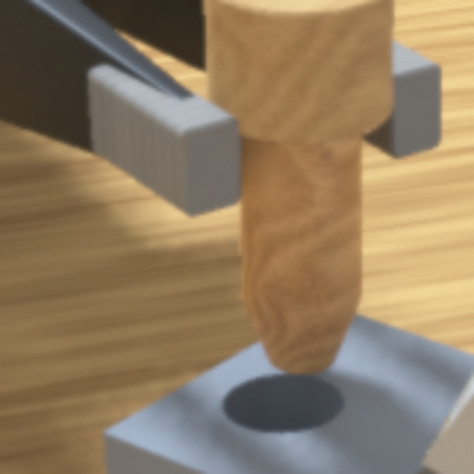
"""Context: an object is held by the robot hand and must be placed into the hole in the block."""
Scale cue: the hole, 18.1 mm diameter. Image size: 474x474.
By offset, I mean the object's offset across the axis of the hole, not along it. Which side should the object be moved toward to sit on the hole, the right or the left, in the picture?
left

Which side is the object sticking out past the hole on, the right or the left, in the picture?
right

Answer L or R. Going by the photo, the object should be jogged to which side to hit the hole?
L

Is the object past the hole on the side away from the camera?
Yes

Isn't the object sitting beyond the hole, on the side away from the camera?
Yes

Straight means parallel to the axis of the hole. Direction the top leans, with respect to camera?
Toward the camera.

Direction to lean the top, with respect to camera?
Away from the camera.
